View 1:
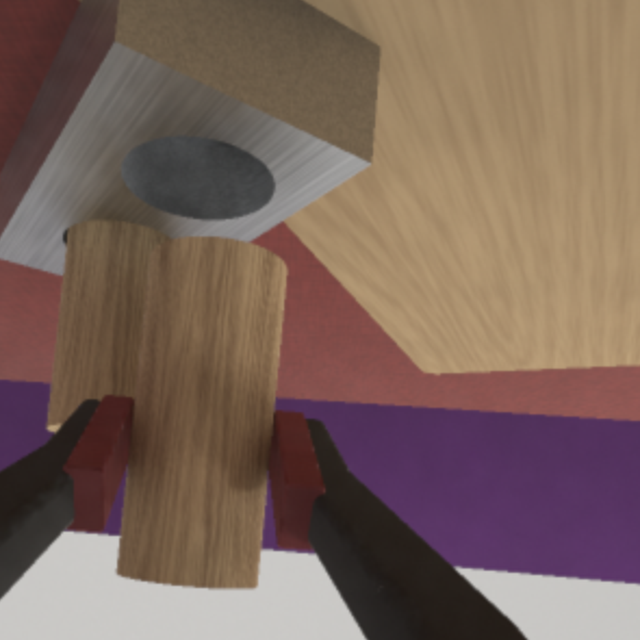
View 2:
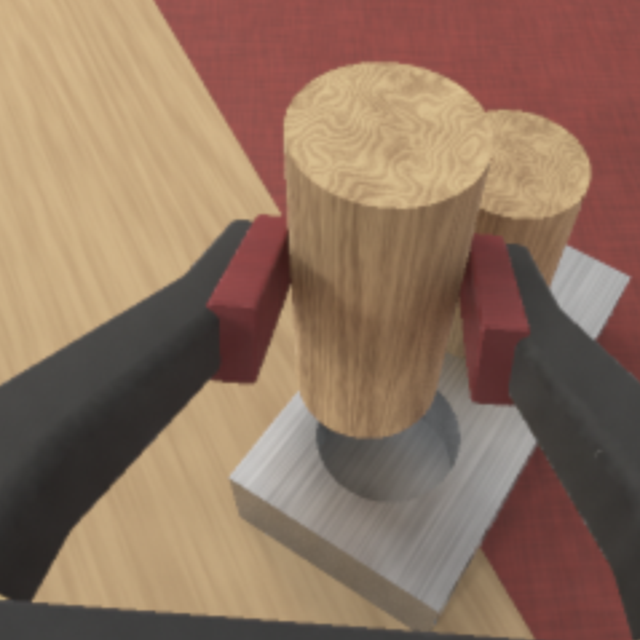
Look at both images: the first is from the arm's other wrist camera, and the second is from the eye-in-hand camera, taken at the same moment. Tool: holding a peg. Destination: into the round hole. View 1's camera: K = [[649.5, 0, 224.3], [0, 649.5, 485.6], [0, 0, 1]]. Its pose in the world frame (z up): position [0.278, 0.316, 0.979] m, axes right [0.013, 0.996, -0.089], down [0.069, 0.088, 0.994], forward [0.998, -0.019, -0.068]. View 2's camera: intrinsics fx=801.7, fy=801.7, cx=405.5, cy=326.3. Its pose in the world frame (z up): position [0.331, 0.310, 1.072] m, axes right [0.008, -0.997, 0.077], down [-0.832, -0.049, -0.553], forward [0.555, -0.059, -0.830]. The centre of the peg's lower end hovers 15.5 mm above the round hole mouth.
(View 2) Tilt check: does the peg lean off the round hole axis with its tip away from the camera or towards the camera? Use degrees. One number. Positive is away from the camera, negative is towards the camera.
-0.6

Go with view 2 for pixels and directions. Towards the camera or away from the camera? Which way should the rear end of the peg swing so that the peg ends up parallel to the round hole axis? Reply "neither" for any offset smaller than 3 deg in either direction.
neither

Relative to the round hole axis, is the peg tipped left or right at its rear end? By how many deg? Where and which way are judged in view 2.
Right, 0.5 deg

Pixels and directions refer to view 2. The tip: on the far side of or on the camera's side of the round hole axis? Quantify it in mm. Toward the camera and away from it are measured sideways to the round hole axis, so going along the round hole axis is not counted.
Far side, 6.0 mm

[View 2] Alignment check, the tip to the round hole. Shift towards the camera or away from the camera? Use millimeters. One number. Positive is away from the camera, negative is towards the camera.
-6.0

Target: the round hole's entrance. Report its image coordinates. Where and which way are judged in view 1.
(198, 182)

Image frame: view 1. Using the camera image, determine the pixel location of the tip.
(218, 266)

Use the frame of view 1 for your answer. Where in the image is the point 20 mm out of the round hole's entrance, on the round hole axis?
(189, 272)

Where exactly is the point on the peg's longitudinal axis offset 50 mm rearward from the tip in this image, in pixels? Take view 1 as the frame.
(196, 488)

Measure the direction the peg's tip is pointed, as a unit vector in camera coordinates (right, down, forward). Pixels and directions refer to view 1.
[0.10, -0.99, 0.06]

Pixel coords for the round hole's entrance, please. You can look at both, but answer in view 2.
(388, 433)

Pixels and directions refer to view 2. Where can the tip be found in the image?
(367, 374)

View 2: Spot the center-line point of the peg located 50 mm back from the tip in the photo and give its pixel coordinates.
(381, 220)

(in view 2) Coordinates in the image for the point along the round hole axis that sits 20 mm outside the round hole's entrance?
(394, 391)

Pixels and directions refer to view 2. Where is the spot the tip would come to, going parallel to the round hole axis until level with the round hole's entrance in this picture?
(365, 407)

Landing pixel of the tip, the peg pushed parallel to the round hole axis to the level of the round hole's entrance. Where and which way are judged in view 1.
(224, 200)

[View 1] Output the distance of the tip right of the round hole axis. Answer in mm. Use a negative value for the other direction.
6.2

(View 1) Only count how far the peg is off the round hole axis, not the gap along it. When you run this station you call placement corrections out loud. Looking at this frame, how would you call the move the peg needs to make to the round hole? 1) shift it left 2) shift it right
1

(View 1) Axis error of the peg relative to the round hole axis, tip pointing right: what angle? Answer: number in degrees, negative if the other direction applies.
0.4
